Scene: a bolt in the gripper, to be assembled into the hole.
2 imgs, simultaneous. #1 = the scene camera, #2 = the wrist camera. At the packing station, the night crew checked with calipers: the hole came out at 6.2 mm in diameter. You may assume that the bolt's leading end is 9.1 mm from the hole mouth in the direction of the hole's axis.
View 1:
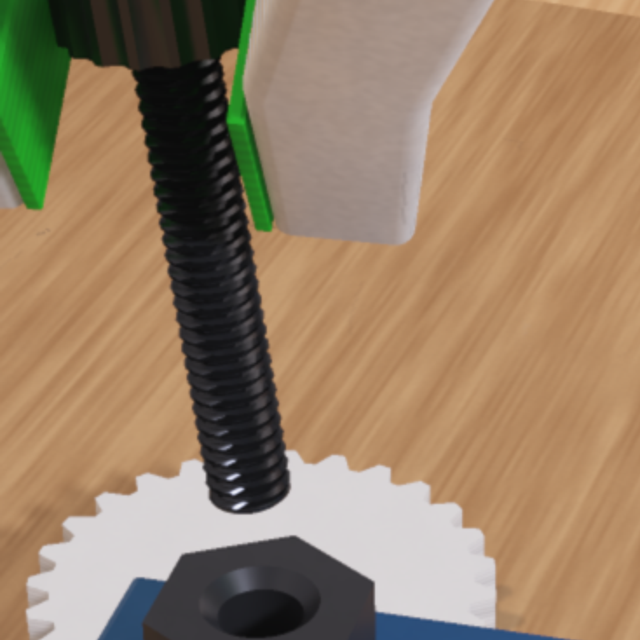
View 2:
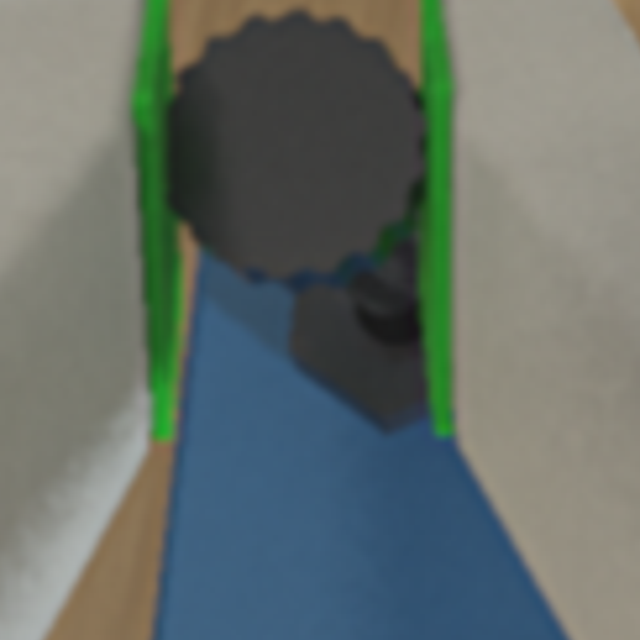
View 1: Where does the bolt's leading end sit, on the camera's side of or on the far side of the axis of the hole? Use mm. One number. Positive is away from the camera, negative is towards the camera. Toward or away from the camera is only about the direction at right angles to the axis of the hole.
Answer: +0.6

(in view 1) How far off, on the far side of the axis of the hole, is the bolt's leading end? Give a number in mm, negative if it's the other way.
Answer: +0.6

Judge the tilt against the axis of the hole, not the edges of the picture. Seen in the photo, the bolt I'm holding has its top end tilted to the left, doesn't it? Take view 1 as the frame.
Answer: Yes

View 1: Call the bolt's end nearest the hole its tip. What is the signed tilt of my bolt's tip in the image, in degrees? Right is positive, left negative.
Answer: 6°

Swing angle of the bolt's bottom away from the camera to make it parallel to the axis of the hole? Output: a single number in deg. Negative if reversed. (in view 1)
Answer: +1

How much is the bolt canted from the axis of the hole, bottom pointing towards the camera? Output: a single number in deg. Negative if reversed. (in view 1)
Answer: +1

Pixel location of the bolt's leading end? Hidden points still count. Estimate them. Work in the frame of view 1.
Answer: (250, 493)

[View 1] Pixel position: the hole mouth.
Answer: (260, 601)

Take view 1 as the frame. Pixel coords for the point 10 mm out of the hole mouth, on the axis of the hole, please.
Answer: (255, 487)

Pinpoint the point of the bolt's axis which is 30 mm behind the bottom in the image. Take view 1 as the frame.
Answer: (185, 112)

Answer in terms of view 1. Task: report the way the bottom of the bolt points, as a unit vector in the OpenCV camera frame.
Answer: [0.05, 0.86, 0.51]

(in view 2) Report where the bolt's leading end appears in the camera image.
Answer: (387, 272)

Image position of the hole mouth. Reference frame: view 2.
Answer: (396, 301)

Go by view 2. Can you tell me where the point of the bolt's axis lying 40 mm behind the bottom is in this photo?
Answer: (293, 147)

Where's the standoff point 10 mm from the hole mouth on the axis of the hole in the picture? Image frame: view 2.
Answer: (394, 278)

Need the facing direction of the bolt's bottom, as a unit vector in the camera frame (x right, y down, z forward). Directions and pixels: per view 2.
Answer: [0.15, 0.22, 0.96]

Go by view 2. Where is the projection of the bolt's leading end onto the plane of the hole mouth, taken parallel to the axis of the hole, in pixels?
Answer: (389, 294)

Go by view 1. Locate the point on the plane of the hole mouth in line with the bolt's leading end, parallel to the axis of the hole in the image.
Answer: (255, 596)
